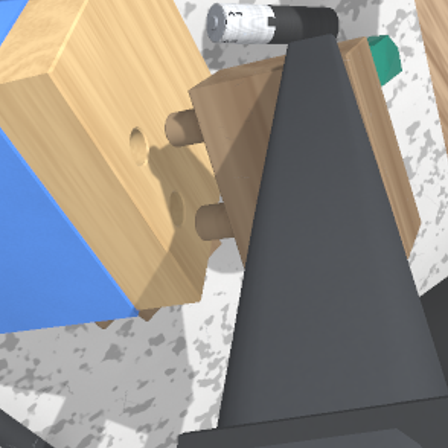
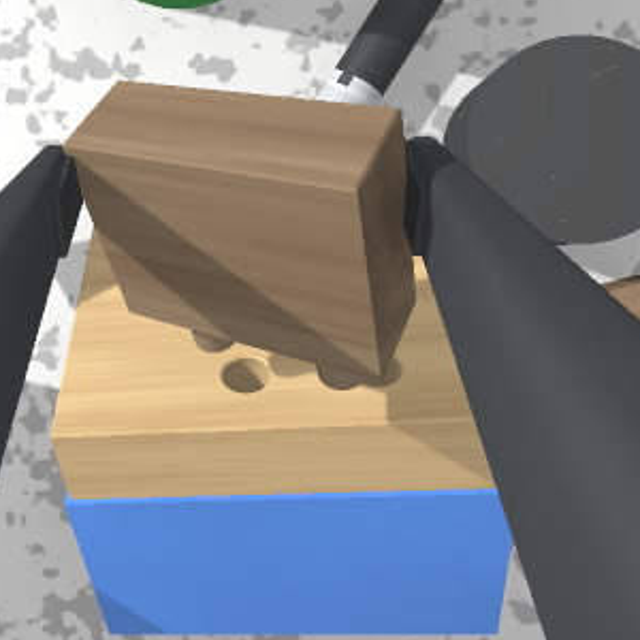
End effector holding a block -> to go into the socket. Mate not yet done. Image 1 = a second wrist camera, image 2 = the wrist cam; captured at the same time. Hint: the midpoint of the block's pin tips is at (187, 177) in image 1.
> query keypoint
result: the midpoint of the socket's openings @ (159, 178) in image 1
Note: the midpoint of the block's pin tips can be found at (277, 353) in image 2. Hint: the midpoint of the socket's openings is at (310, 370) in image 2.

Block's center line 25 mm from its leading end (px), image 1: (280, 161)
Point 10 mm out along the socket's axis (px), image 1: (194, 172)
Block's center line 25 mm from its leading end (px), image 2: (252, 255)
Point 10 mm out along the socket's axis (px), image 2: (307, 332)
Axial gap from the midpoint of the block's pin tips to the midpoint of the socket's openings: 11.9 mm
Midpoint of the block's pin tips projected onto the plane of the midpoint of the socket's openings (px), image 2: (281, 399)
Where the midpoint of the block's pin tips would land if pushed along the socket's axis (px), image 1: (143, 185)
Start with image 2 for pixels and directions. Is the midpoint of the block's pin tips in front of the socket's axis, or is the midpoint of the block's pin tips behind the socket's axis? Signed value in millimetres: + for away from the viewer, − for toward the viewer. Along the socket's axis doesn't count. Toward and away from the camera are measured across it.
-7.0
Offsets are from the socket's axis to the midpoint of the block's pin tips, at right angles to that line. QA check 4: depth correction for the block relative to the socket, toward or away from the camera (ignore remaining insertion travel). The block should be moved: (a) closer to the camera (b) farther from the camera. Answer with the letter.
b
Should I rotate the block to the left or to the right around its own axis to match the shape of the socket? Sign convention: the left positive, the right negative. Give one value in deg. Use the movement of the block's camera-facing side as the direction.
-27
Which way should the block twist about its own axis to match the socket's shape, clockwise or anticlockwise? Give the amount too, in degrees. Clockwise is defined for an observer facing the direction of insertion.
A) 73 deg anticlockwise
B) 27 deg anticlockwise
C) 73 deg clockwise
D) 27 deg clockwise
B
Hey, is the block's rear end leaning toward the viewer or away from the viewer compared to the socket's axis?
Toward
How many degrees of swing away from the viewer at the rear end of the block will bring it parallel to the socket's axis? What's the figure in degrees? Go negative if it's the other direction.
6
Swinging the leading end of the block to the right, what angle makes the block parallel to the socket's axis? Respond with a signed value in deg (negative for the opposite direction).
-5
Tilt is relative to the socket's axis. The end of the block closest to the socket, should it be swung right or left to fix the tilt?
It should be swung left.
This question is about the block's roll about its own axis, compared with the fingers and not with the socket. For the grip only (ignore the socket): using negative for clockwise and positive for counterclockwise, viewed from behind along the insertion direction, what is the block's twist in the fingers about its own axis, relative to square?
-26°
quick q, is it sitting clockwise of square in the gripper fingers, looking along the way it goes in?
yes
